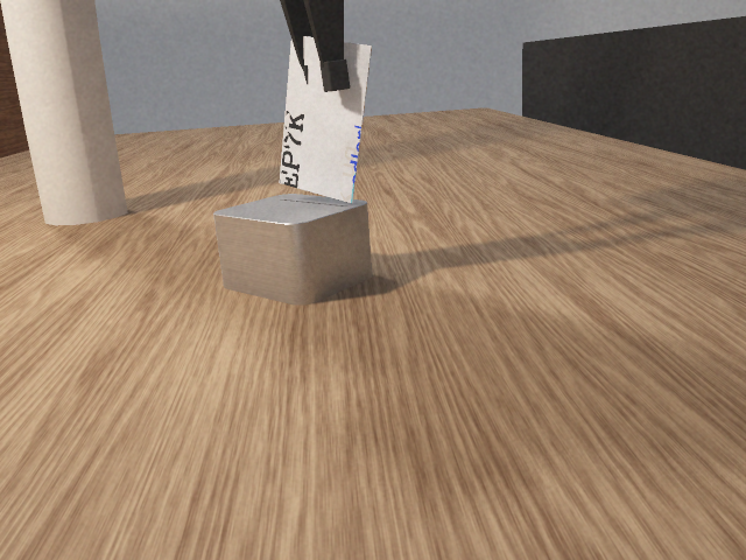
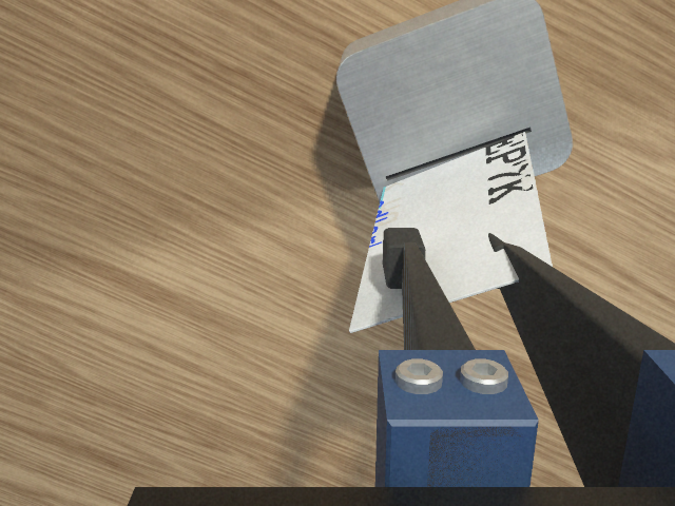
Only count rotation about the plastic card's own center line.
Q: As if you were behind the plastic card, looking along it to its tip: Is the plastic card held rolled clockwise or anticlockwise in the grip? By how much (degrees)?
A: 28° anticlockwise

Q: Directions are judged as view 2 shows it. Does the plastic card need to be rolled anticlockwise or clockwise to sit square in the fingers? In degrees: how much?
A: 28° clockwise

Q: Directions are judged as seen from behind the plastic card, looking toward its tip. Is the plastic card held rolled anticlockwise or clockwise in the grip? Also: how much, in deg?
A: 28° anticlockwise

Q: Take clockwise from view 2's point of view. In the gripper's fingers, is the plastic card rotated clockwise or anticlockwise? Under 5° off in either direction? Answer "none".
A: Anticlockwise
